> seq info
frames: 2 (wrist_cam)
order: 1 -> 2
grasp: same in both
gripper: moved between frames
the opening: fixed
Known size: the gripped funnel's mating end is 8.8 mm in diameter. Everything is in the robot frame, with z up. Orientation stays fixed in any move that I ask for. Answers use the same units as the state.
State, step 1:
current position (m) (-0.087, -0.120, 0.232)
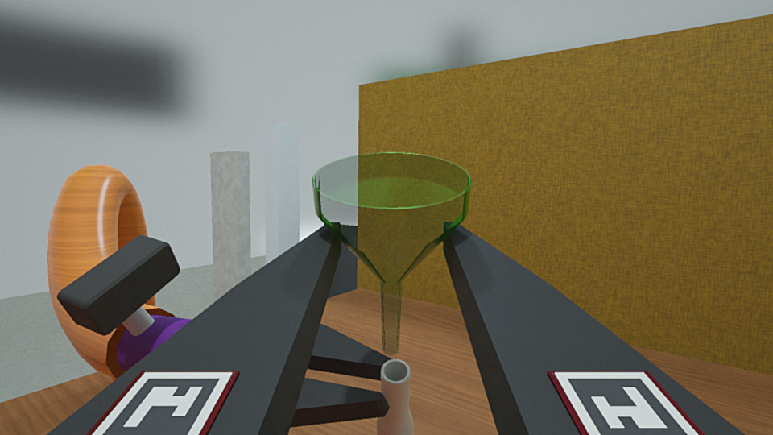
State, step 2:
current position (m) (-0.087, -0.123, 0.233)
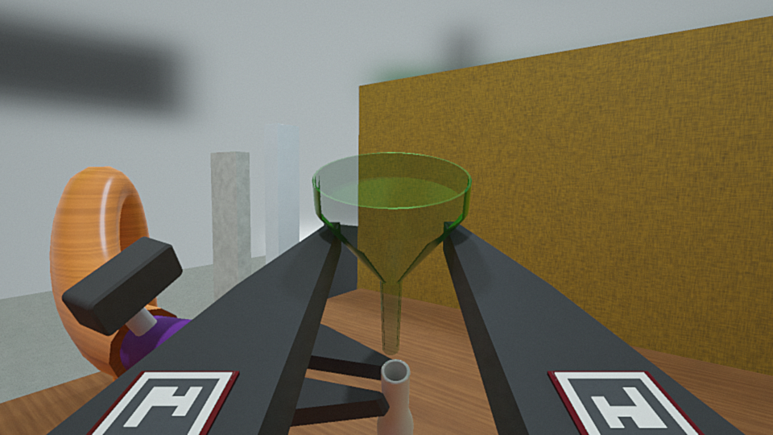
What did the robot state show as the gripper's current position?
(-0.087, -0.123, 0.233)
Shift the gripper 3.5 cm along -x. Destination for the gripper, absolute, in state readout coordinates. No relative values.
(-0.122, -0.123, 0.233)
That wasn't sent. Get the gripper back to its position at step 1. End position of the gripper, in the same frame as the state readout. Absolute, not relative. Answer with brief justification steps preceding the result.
Now at (-0.087, -0.123, 0.233)
Move by (0.000, 0.003, -0.001)
x: -0.087 + 0.000 = -0.087
y: -0.123 + 0.003 = -0.120
z: 0.233 - 0.001 = 0.232
Answer: (-0.087, -0.120, 0.232)
